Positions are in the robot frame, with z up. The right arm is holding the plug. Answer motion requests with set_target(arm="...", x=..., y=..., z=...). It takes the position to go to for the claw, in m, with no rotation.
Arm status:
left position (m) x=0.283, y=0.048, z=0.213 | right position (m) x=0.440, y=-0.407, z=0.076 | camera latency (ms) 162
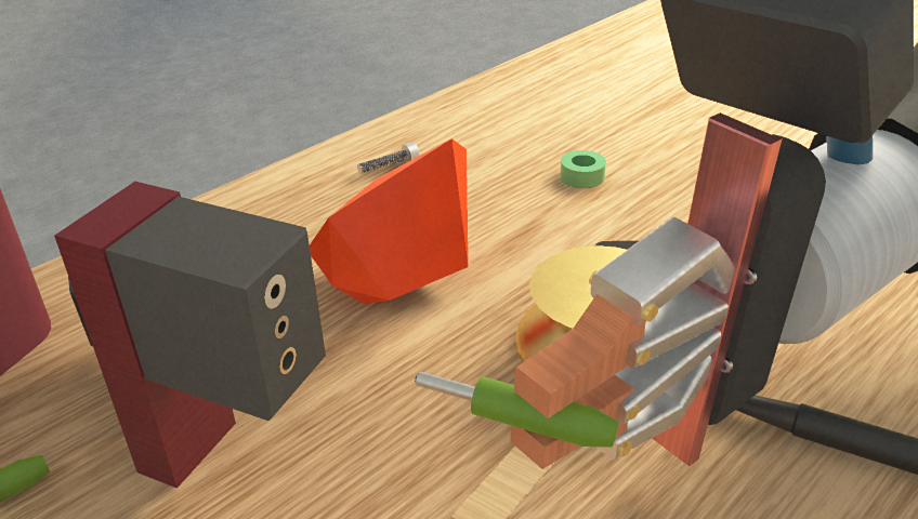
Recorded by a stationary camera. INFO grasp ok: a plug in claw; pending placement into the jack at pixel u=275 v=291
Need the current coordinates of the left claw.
x=0.283, y=0.048, z=0.213
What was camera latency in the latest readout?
162 ms
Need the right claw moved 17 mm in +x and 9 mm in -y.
set_target(arm="right", x=0.457, y=-0.416, z=0.076)
